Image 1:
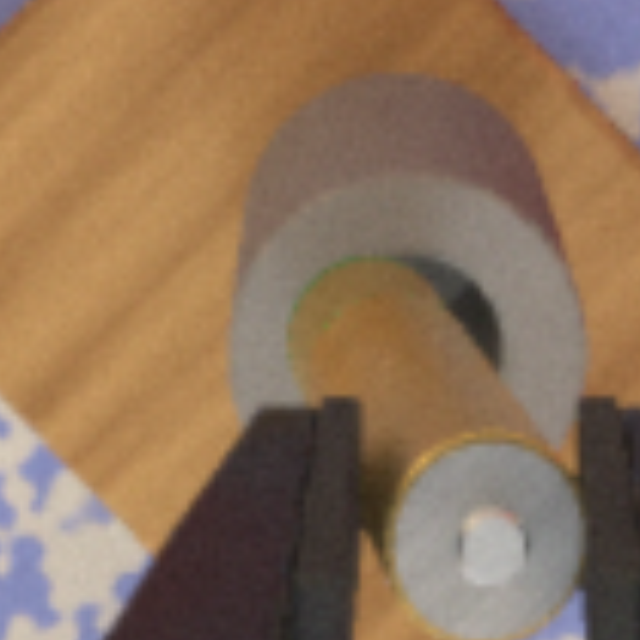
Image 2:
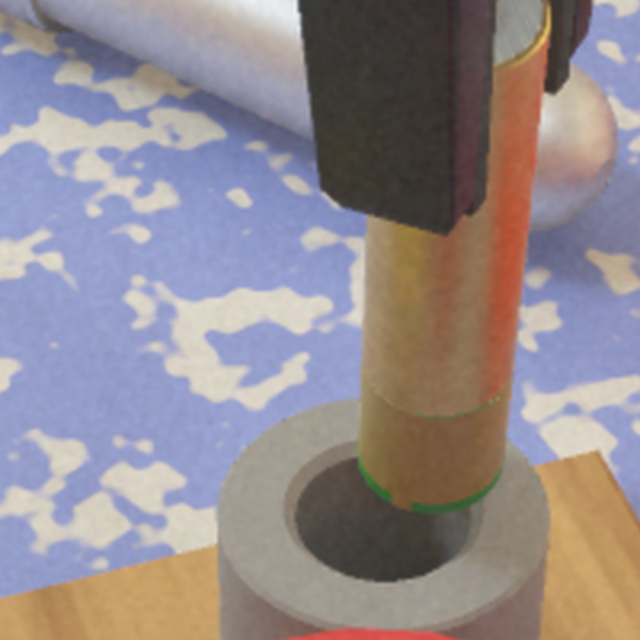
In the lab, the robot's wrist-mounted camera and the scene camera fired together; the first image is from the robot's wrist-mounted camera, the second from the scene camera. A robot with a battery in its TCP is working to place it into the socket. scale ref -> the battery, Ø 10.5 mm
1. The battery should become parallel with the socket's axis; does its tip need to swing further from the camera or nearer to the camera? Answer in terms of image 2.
nearer
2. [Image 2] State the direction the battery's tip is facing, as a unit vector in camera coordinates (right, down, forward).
[0.00, 0.53, 0.84]
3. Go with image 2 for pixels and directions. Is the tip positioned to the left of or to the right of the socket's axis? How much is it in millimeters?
right, 3.2 mm
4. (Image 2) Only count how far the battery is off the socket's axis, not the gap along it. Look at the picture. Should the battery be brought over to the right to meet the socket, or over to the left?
left
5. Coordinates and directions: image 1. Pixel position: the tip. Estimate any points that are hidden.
(365, 336)
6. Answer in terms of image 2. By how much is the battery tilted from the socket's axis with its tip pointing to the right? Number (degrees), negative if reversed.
-1
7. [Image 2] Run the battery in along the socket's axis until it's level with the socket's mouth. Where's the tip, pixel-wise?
(429, 492)
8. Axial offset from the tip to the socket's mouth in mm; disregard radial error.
3.6 mm
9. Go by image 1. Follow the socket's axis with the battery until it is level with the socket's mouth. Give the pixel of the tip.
(364, 320)
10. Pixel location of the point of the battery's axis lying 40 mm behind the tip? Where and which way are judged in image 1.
(474, 517)
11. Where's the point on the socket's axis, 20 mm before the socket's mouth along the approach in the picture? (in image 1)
(417, 458)
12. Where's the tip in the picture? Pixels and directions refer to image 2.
(430, 457)
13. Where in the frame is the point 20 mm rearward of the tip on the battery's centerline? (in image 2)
(444, 273)
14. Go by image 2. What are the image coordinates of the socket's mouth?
(383, 508)
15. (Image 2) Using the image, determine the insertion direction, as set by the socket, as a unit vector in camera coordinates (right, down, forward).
[0.00, 0.65, 0.76]
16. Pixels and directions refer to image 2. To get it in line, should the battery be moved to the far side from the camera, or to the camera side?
To the camera side, 1.8 mm.
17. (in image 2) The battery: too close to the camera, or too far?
Too far
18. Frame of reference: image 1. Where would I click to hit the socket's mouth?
(408, 355)
